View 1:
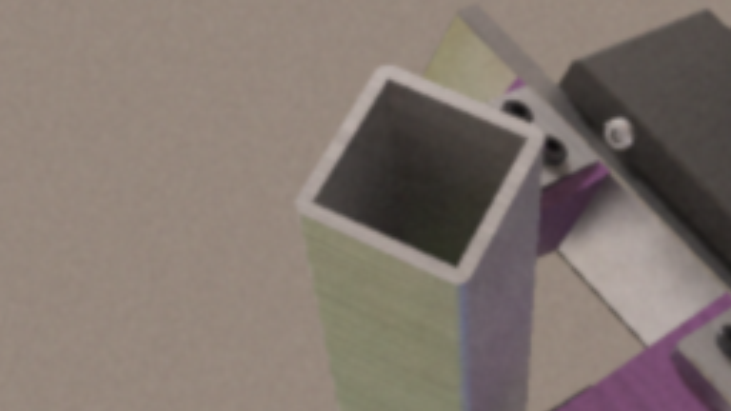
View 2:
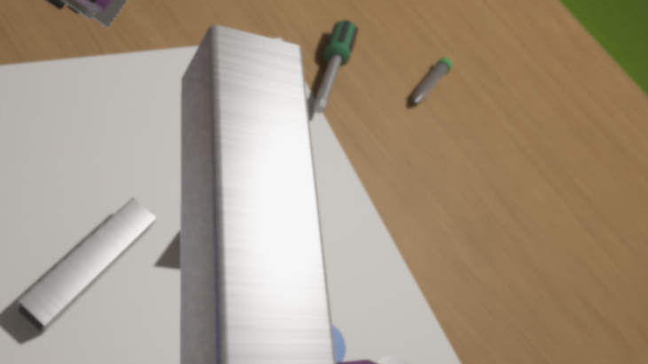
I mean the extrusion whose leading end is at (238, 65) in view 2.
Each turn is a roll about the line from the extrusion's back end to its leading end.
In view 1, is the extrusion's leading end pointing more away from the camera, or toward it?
toward

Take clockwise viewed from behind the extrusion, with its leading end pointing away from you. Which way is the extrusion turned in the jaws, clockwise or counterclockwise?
clockwise

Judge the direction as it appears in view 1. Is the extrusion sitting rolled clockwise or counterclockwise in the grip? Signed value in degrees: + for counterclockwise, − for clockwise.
23
